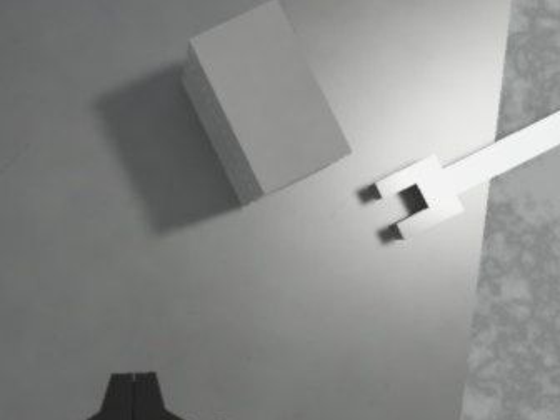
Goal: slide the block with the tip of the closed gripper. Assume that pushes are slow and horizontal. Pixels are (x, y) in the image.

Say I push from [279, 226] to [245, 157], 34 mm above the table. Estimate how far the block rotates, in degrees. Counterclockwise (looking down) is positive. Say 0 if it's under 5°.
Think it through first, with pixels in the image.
In the image, it goes mostly up.
The center of mass is at [258, 113]. Projected to the push's height, it's at [260, 109].
The push's line passes left of the center of mass.
Pushing up, left of the center of mass, turns it clockwise.
Answer: -18
